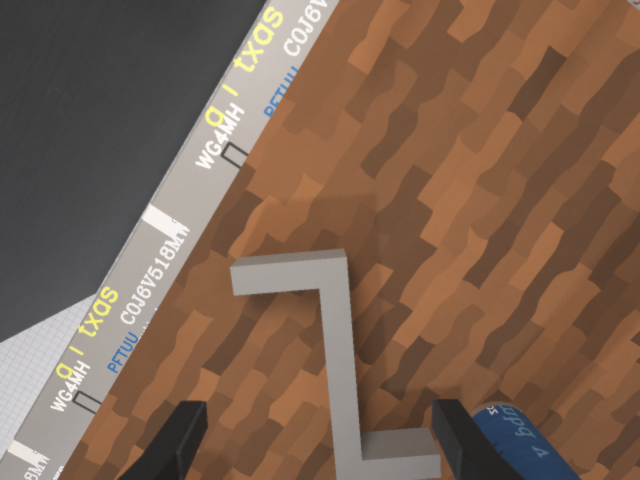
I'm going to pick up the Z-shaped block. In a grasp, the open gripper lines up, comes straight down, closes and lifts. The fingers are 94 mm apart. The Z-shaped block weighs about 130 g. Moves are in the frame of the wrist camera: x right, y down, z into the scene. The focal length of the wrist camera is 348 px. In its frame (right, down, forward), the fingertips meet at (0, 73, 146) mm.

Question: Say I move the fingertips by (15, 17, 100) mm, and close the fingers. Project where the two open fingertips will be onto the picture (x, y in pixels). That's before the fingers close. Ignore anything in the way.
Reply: (274, 367) and (407, 366)

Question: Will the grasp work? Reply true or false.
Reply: true

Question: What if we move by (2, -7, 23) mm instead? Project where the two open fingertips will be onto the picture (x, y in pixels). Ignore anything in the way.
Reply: (227, 375) and (421, 374)

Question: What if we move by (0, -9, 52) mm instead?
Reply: (236, 353) and (402, 352)

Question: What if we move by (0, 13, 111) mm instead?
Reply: (256, 356) and (383, 356)

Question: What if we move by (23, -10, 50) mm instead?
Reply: (277, 352) and (443, 351)
